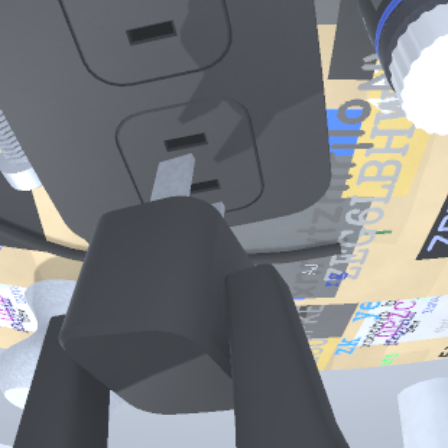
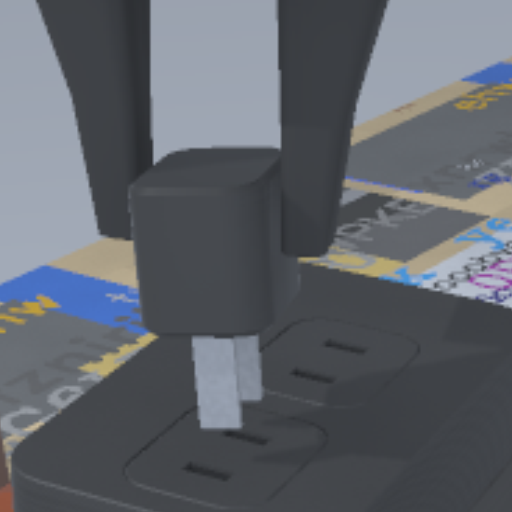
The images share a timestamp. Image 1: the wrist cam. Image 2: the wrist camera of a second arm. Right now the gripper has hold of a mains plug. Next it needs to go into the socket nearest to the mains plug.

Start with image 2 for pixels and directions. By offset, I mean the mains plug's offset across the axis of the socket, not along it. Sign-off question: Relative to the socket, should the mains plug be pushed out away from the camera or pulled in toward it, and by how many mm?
In toward the camera, 1 mm
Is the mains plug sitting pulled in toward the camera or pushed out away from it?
Pushed out away from the camera, 1 mm.
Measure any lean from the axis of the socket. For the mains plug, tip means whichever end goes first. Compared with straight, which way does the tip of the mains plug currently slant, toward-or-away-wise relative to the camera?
Toward the camera
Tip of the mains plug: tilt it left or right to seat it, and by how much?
Left by 5°
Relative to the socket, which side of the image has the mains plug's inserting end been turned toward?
Right
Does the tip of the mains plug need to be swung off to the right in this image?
No.
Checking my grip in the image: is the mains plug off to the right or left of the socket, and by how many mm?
Right, 1 mm
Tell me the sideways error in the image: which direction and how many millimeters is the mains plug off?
Right, 1 mm
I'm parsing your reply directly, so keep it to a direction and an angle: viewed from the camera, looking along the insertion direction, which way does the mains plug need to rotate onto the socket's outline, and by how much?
clockwise 13°
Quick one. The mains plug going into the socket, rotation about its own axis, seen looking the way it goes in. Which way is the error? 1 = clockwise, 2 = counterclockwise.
2
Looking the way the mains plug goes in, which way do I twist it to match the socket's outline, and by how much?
Clockwise, 13°
